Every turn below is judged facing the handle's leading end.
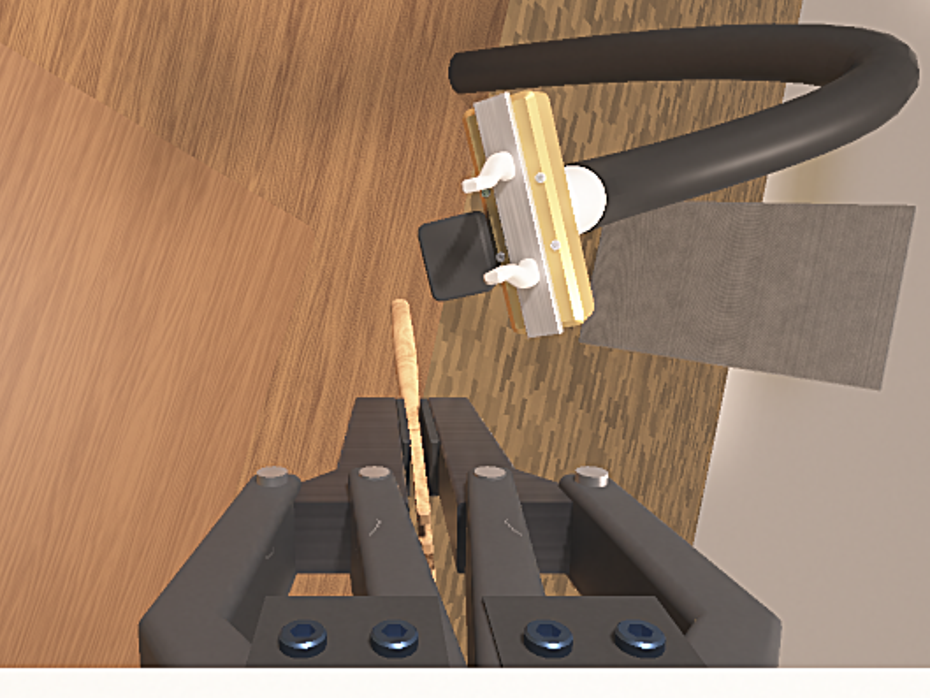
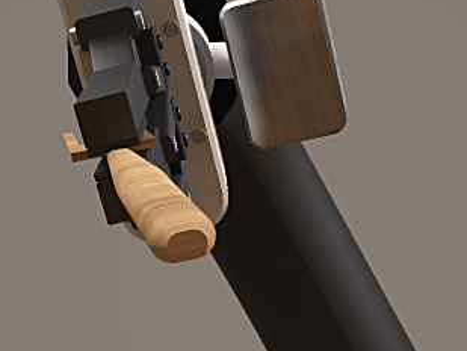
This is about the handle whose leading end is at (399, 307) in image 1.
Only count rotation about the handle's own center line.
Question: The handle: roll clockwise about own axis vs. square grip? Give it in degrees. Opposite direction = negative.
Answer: +5
